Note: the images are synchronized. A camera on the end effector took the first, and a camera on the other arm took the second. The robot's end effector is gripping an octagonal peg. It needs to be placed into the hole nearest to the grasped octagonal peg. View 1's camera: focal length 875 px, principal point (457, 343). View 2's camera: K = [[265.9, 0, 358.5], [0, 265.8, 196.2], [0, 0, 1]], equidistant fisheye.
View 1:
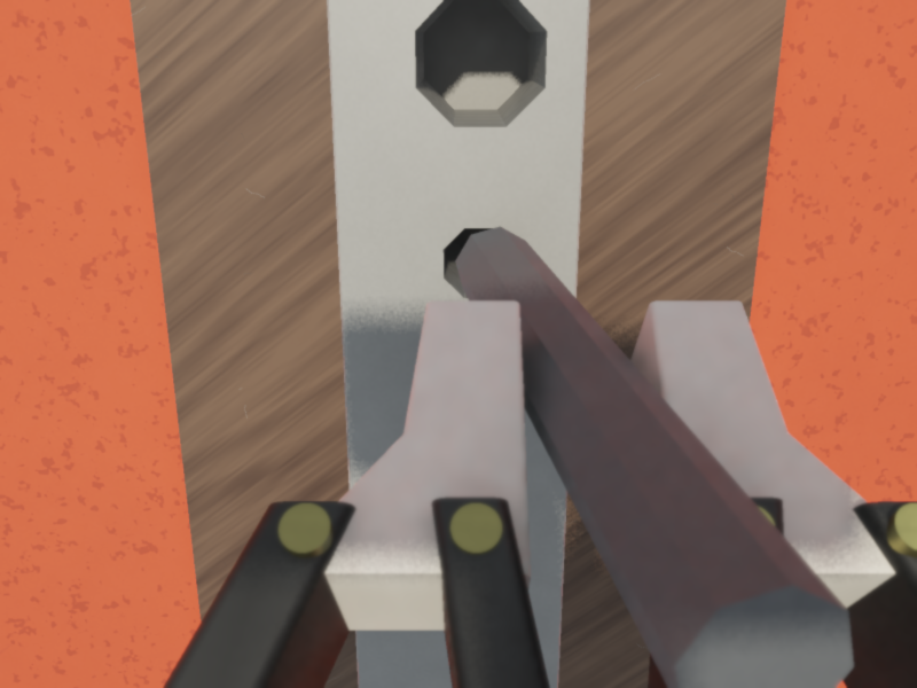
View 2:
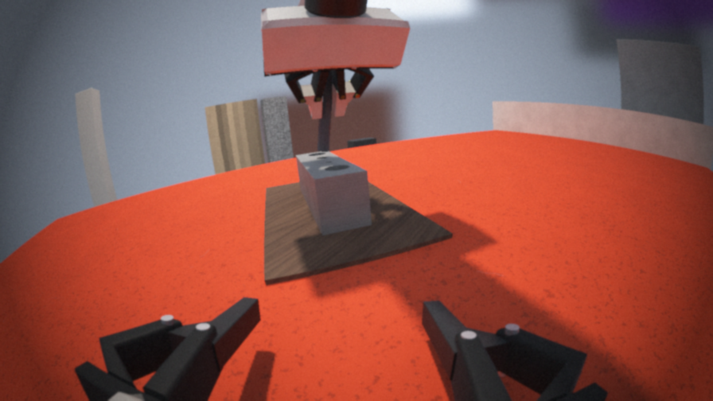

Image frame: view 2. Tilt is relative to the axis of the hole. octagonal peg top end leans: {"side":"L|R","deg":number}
{"side":"R","deg":9.1}
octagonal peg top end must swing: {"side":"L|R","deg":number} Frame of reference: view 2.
{"side":"L","deg":9.1}
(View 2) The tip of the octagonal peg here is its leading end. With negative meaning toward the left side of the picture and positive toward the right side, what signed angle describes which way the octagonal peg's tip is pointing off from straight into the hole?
-9.1°
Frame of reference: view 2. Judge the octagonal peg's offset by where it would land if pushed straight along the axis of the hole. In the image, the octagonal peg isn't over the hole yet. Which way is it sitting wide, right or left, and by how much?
Right, 1.9 mm
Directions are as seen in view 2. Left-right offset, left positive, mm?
-1.9 mm
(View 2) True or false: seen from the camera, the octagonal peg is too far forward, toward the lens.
False
